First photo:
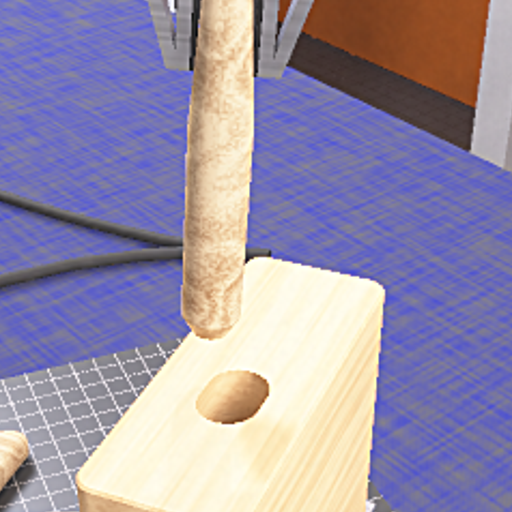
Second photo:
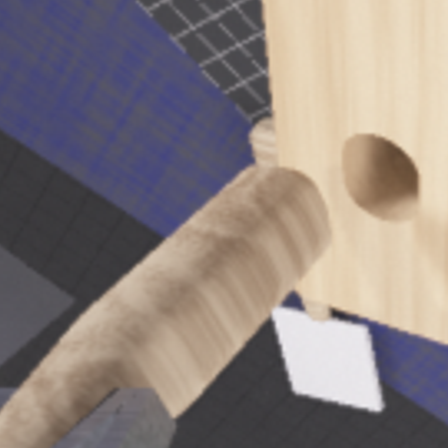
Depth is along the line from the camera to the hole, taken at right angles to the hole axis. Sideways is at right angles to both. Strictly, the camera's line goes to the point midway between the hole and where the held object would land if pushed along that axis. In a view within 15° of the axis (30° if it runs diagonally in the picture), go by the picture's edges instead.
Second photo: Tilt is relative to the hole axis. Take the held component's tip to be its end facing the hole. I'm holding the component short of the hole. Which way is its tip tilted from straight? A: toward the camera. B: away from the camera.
B

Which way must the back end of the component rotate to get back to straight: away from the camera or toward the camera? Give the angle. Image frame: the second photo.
Away from the camera, 4°

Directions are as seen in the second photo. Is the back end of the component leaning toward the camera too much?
Yes

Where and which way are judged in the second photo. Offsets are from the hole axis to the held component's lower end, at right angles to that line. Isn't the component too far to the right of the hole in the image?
No

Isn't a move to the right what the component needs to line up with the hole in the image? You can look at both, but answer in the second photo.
Yes

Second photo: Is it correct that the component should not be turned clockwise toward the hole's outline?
No

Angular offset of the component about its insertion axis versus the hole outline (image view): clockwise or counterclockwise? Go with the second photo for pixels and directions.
counterclockwise
